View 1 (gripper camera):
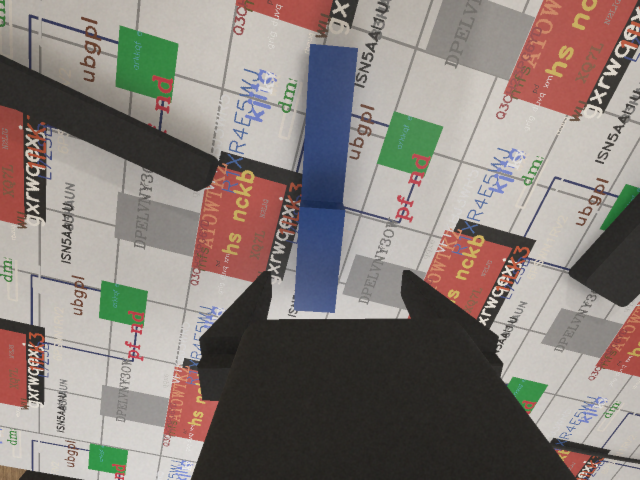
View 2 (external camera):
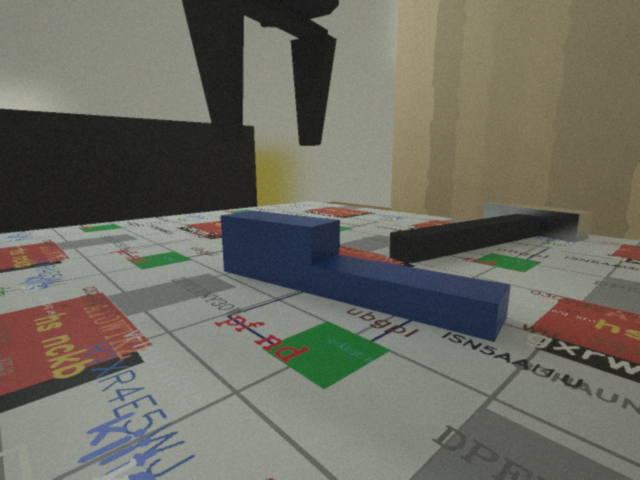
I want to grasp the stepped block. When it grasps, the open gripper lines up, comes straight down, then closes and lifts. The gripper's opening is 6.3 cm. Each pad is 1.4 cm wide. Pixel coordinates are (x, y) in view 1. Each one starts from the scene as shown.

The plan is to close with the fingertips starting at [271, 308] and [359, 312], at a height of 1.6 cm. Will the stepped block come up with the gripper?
No.

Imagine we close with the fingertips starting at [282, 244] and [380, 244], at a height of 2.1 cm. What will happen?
It's held firmly, and lifts cleanly.

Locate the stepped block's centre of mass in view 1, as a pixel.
[321, 210]
